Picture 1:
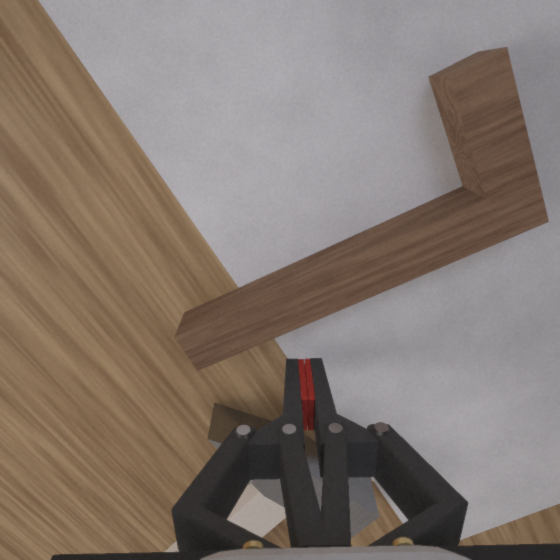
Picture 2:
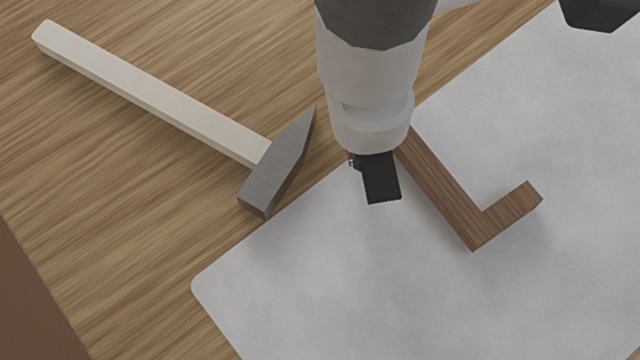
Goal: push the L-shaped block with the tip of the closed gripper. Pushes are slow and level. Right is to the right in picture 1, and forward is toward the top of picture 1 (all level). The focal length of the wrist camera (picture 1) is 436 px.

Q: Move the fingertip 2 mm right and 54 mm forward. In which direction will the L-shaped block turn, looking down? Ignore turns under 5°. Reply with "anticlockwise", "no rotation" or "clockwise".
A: clockwise

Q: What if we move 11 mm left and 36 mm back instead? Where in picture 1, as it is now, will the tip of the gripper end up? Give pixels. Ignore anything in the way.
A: (278, 437)

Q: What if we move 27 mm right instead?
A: (365, 372)

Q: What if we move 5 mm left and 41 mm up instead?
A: (295, 445)
